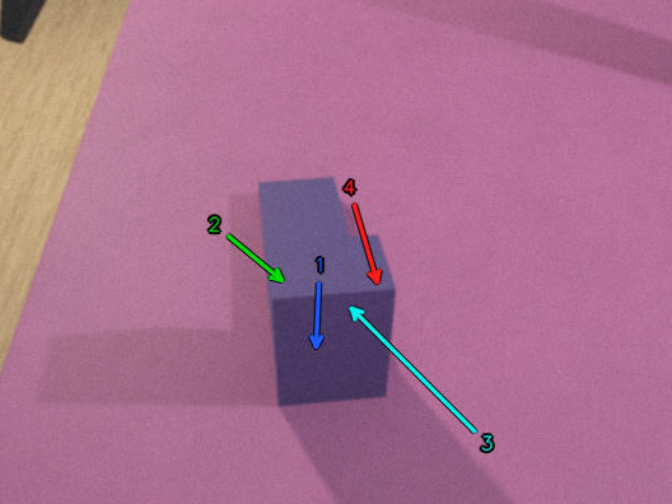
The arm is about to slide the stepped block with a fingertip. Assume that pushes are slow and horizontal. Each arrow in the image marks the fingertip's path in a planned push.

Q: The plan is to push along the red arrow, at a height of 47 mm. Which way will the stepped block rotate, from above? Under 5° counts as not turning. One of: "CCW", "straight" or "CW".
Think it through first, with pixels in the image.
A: The push goes from (354, 205) to (377, 282).
In the image, it goes mostly down.
The center of mass is at (317, 287). Projected to the push's height, it's at (317, 246).
The push's line passes right of the center of mass.
Pushing down, right of the center of mass, turns it clockwise.
Answer: CW
